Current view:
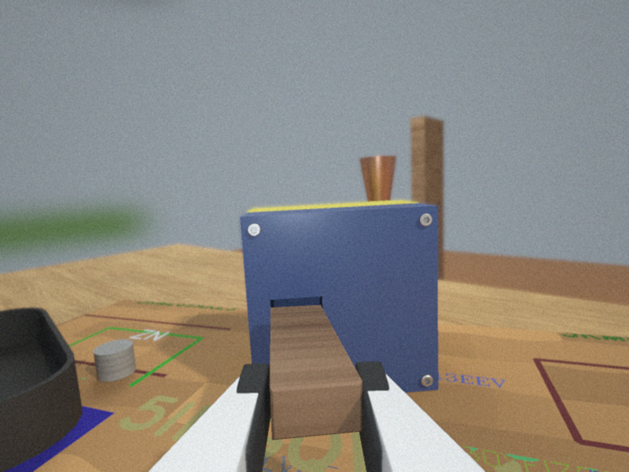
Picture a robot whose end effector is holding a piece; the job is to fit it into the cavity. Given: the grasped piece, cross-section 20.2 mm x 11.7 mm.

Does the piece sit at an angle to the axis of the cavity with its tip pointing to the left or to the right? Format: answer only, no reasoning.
left

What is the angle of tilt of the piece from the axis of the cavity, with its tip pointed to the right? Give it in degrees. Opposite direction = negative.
-3.7

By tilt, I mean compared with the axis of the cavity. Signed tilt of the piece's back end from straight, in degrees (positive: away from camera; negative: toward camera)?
-4.4°

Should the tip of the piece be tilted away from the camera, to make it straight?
No

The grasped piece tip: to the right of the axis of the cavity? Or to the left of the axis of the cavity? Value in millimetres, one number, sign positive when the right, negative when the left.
-1

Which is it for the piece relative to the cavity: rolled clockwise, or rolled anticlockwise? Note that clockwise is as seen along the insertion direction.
clockwise

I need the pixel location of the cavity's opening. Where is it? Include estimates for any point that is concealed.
[297, 313]

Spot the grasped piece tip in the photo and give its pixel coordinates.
[295, 320]

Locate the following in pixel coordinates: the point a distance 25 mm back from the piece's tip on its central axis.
[301, 342]

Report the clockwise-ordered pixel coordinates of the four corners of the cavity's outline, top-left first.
[269, 299], [322, 296], [323, 326], [272, 330]

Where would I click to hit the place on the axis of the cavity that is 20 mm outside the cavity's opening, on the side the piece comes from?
[297, 332]

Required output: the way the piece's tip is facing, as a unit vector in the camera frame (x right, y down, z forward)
[-0.12, -0.06, 0.99]

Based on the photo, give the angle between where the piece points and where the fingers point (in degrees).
9.8

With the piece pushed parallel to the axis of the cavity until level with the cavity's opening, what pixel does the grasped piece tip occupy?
[295, 313]
